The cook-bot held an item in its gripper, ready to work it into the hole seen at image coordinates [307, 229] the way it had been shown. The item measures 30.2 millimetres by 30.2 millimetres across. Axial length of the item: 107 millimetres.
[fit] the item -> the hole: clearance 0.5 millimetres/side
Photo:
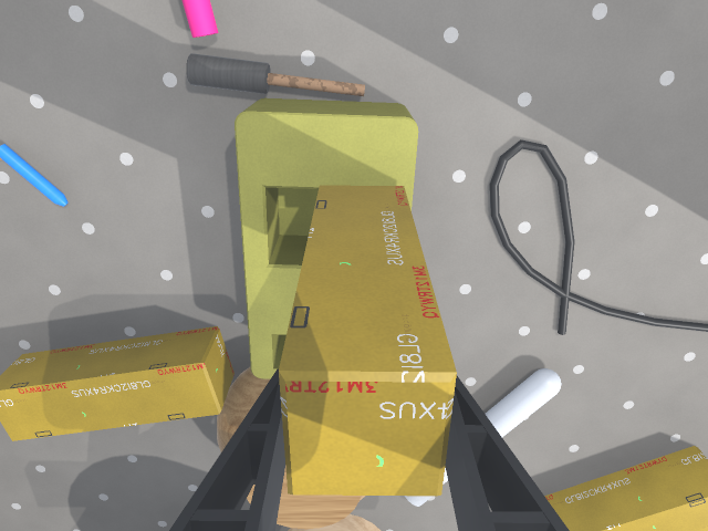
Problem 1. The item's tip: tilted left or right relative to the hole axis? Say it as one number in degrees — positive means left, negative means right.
0.0

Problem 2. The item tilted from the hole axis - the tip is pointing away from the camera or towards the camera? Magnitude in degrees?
towards, 0.9°

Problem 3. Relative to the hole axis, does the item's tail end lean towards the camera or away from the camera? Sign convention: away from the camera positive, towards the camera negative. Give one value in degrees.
0.9

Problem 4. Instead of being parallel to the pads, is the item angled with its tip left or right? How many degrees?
right, 0.1°

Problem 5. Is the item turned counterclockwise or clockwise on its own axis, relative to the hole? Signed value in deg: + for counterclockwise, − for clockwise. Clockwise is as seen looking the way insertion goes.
1.6

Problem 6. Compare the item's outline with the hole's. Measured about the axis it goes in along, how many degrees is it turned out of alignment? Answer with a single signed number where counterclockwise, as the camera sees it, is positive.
+1.6 degrees

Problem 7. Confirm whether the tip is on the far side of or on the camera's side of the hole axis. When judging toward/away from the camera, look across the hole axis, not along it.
camera's side
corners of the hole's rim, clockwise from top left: [264, 188], [350, 191], [347, 267], [268, 265]
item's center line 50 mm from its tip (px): [362, 289]
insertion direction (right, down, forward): [0.00, -0.43, 0.90]
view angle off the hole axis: 22.0°
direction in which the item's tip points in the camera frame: [0.00, -0.45, 0.90]
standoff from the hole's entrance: 0.001 m
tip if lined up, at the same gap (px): [307, 230]
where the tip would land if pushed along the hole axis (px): [361, 222]
